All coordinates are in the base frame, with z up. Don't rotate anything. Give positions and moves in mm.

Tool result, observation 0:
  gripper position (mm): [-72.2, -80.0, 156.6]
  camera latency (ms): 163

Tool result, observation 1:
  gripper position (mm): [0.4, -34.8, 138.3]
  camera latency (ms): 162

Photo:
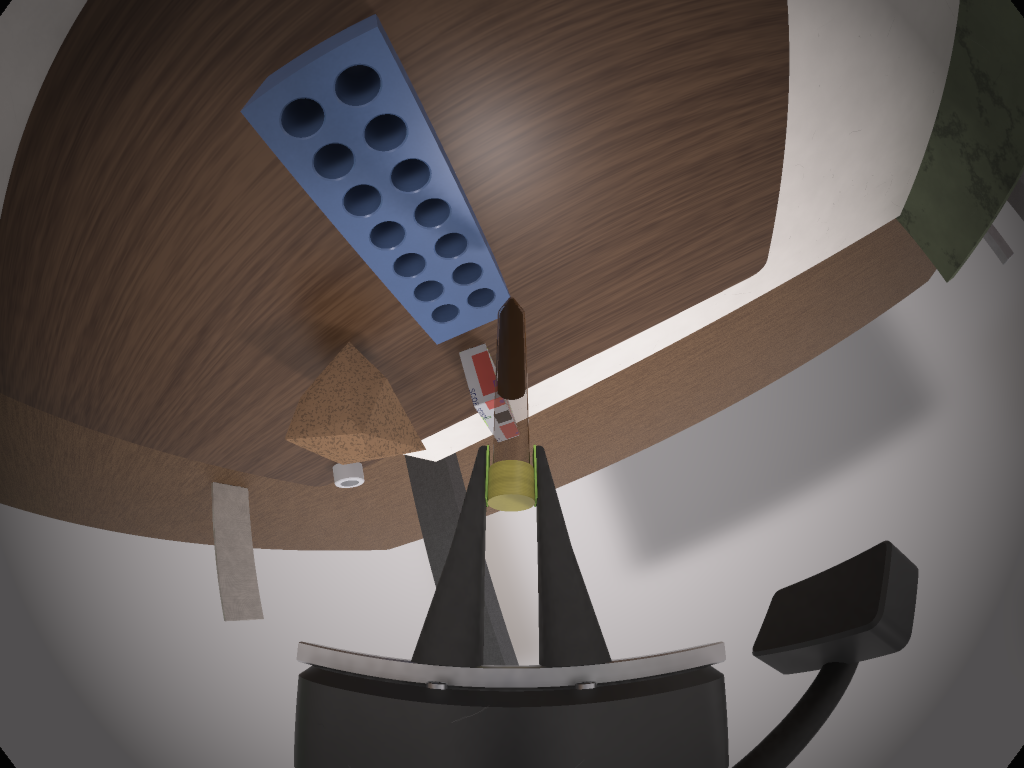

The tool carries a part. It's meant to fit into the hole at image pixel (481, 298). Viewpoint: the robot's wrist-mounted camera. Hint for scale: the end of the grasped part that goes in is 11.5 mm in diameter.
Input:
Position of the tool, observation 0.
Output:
[-72.2, -80.0, 156.6]
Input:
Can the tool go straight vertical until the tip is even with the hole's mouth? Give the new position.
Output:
[0.4, -34.8, 114.4]
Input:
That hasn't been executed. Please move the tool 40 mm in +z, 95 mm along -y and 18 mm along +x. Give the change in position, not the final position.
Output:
[18.0, -95.0, 40.0]
